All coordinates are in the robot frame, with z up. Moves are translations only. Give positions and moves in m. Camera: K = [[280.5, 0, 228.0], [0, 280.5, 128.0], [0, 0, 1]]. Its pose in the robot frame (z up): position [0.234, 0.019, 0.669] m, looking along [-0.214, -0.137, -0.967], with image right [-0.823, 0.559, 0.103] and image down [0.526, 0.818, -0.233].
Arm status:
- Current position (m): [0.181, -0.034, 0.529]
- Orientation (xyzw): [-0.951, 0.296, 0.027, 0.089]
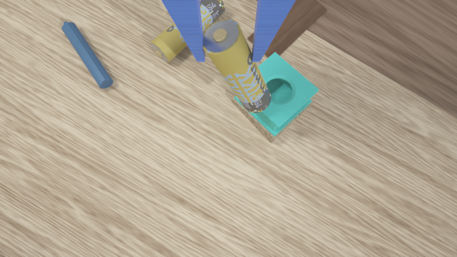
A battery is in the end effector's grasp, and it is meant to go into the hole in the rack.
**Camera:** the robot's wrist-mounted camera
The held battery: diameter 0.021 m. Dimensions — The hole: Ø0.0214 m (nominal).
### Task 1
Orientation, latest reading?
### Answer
[-0.951, 0.296, 0.027, 0.089]
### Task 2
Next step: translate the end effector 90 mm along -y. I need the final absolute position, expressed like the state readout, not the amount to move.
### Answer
[0.181, -0.124, 0.529]
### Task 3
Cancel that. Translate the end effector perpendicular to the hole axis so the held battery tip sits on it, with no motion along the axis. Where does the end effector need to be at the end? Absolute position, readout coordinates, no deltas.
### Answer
[0.159, -0.035, 0.529]
